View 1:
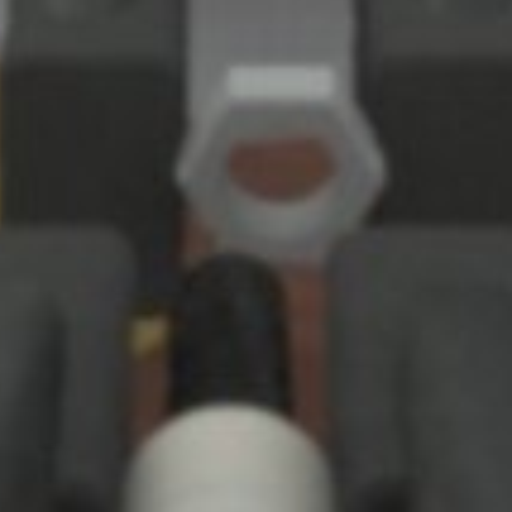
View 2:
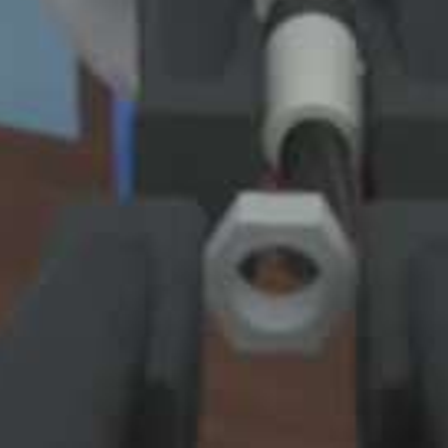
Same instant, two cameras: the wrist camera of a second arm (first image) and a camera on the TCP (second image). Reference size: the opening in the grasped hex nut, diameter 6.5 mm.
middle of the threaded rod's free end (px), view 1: (229, 302)
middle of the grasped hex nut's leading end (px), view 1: (280, 182)
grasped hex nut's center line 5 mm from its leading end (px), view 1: (280, 149)
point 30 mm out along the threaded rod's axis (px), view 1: (229, 98)
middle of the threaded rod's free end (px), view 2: (316, 249)
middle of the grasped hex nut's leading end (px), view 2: (279, 254)
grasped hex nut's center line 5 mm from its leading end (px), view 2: (277, 287)
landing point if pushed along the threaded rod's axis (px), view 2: (280, 208)
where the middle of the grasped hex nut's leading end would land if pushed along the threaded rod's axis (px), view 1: (283, 241)
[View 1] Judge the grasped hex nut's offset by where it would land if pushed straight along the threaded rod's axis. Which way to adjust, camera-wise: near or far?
Far.
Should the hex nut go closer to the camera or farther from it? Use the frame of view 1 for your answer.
Farther
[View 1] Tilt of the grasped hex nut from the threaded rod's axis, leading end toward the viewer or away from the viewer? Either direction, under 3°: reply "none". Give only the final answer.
none
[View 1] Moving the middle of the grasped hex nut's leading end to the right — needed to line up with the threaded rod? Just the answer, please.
no
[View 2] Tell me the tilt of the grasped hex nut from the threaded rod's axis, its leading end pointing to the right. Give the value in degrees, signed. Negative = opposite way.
1
